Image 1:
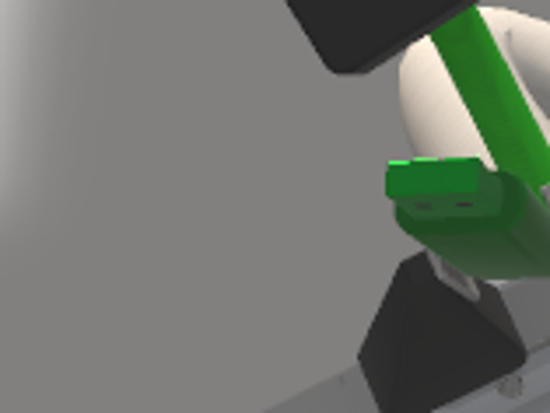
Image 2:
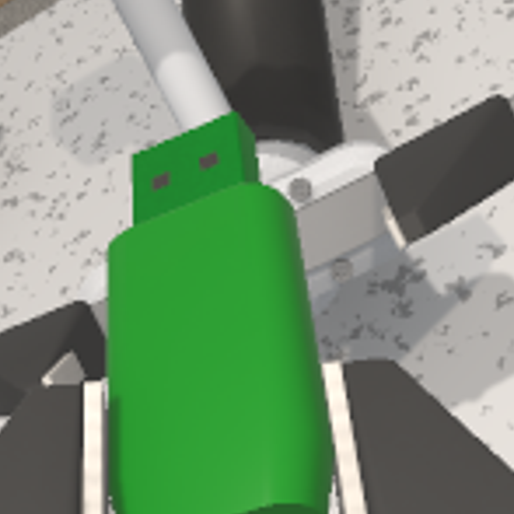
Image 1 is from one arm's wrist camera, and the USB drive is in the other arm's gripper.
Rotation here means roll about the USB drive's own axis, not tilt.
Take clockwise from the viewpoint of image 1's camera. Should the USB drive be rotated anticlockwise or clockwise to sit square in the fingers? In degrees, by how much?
25.4° anticlockwise
